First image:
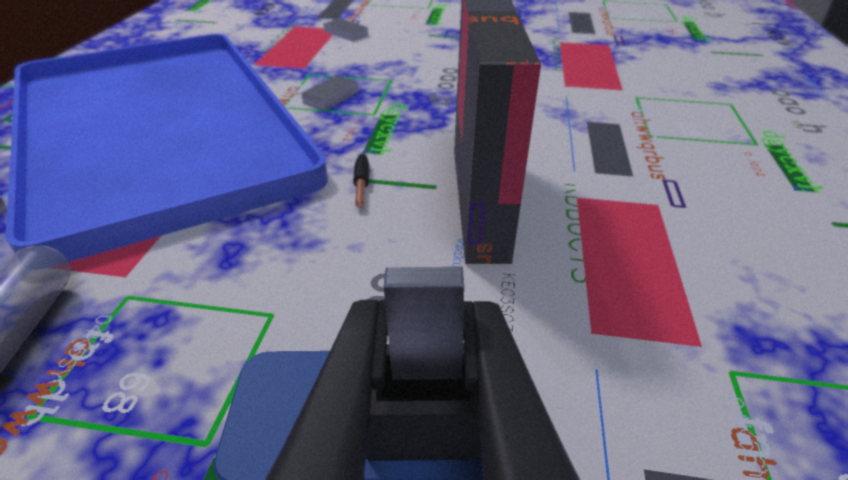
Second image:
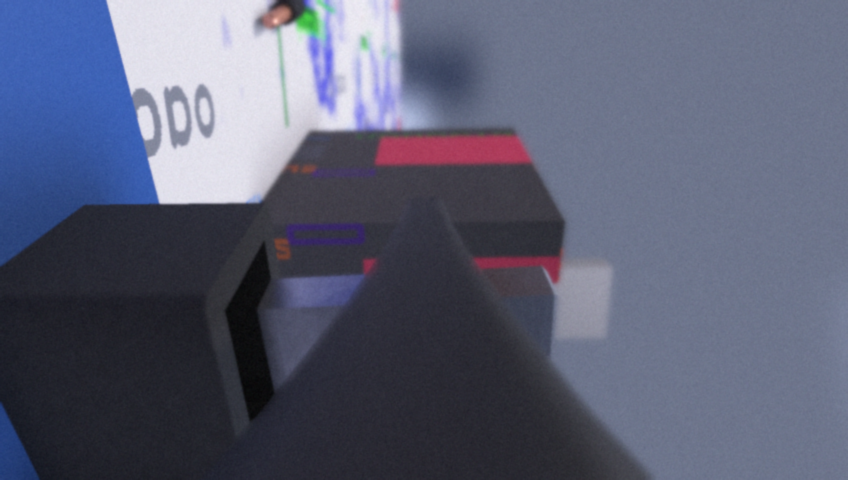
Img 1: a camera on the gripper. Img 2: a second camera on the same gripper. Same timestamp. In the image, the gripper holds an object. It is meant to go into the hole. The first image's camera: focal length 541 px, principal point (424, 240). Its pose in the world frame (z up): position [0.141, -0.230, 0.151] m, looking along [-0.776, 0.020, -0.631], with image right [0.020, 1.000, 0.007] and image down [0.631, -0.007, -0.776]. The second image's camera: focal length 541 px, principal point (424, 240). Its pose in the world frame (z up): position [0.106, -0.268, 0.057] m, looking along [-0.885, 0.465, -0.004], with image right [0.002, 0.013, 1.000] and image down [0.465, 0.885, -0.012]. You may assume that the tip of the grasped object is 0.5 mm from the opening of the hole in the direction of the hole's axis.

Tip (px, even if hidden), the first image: (427, 370)
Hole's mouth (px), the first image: (427, 376)
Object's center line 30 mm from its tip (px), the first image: (424, 283)
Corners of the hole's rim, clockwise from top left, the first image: (378, 354), (474, 353), (479, 400), (375, 401)
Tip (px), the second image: (272, 356)
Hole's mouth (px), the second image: (264, 364)
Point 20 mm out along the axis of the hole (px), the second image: (439, 362)
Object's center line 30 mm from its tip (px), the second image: (528, 343)
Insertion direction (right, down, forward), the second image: [-1.00, 0.01, 0.00]
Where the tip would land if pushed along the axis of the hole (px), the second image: (268, 356)
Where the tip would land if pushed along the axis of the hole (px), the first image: (427, 371)

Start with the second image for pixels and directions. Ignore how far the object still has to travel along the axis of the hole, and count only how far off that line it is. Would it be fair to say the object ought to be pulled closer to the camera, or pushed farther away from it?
pulled

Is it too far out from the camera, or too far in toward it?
Too far out from the camera, 1.2 mm.

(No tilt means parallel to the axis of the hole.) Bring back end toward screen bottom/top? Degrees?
Toward screen bottom, 2°

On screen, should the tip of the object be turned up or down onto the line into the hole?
up

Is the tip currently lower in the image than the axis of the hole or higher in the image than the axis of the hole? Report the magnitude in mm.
Higher, 0.9 mm

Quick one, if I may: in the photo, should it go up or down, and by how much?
Down, 0.9 mm

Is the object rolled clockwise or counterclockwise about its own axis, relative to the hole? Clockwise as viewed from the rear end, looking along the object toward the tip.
Clockwise

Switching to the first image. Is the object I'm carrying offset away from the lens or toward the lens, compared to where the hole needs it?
It's offset away from the lens.

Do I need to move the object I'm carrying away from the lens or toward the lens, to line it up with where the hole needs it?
I need to move it toward the lens.

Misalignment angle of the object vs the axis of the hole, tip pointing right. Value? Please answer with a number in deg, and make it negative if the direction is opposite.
2

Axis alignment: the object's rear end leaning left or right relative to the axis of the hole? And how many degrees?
Left, 2°
